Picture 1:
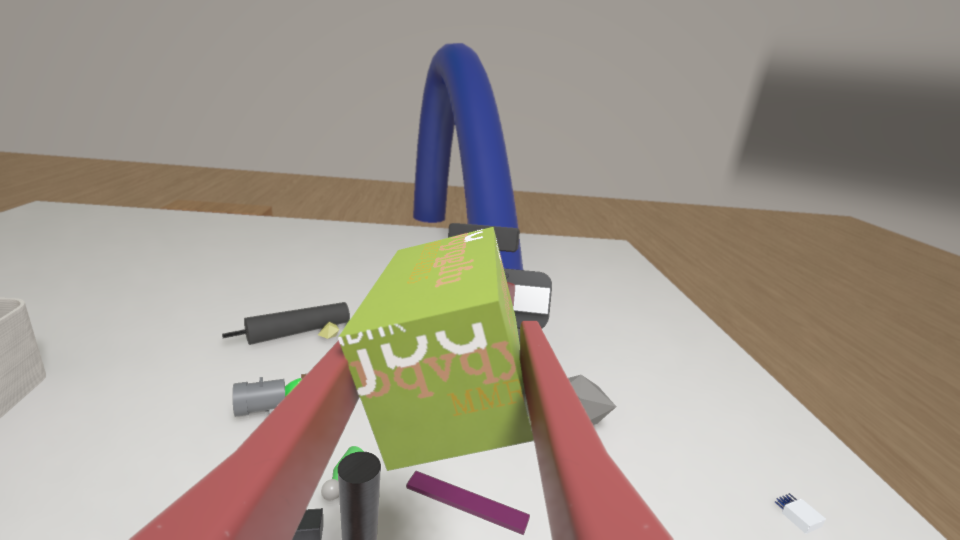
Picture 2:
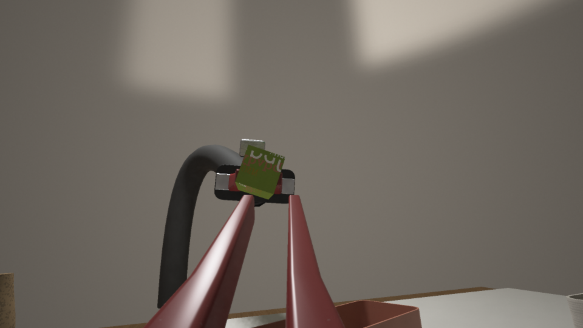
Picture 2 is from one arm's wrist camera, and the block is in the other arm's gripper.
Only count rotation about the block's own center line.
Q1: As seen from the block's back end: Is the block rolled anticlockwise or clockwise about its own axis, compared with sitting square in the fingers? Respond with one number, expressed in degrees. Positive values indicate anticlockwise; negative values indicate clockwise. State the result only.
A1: 14

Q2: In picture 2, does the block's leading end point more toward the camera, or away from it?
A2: toward
